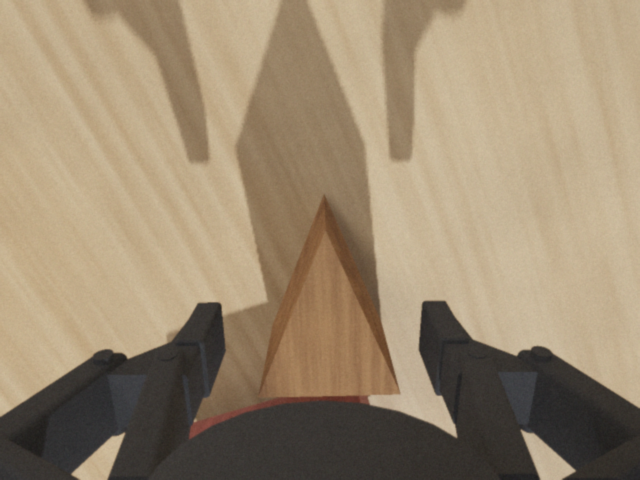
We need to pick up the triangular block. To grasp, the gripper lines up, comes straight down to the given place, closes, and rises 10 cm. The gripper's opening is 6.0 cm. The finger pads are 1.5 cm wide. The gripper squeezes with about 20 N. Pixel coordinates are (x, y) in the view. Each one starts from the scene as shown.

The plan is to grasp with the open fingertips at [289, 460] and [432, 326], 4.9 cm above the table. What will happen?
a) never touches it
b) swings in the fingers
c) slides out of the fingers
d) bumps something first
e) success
a

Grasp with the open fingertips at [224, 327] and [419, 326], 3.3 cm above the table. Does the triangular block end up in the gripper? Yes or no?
Yes

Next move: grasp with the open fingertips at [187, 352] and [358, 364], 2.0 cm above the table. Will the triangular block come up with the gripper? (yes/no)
no
